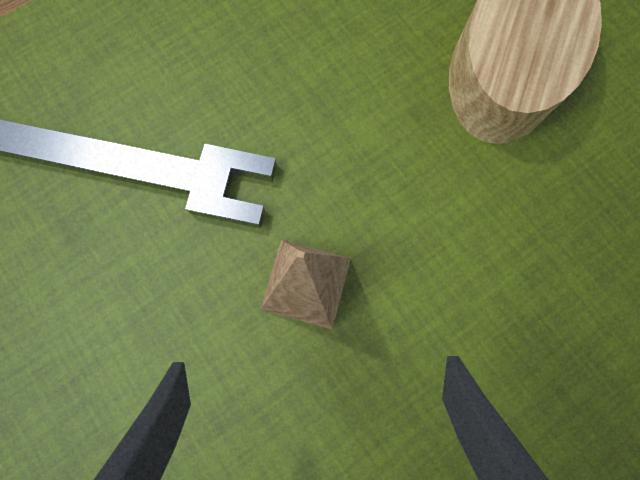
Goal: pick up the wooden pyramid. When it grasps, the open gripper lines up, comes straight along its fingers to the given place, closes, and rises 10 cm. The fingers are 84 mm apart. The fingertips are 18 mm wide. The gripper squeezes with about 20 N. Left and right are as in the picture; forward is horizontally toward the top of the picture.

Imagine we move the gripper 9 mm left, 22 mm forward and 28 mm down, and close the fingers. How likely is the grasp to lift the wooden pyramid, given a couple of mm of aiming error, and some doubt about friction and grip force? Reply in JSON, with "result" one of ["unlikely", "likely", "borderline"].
{"result": "unlikely"}

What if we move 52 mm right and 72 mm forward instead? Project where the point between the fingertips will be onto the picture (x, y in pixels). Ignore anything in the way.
(460, 174)

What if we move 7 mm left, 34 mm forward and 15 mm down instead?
(298, 284)

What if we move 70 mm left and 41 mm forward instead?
(114, 259)

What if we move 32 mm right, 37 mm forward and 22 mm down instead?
(398, 278)
